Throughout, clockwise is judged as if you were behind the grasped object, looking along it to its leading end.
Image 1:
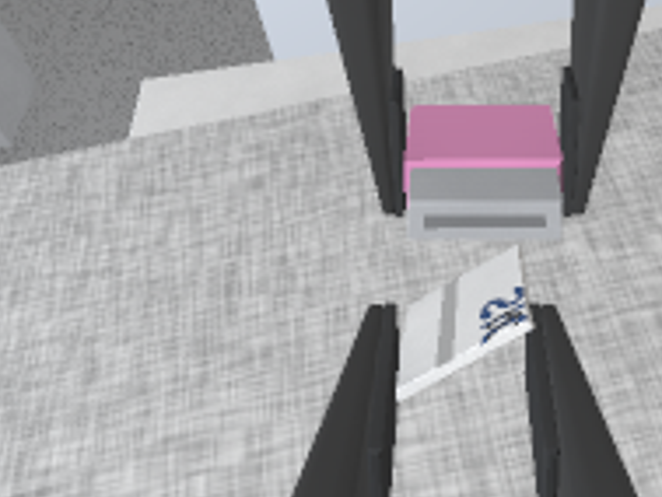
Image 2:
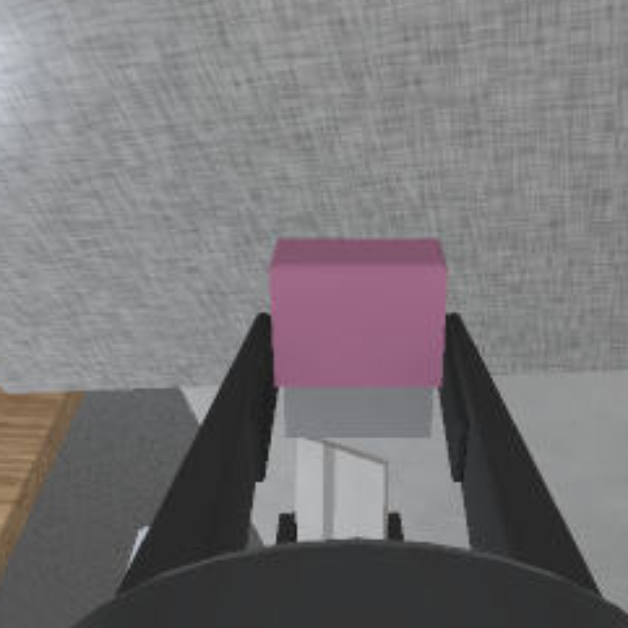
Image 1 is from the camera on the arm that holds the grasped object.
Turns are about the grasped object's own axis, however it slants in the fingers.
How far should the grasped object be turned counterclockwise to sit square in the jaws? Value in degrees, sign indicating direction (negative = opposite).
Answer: -30

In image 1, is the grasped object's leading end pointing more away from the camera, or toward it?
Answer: away

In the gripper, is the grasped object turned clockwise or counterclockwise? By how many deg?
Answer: counterclockwise, 30°
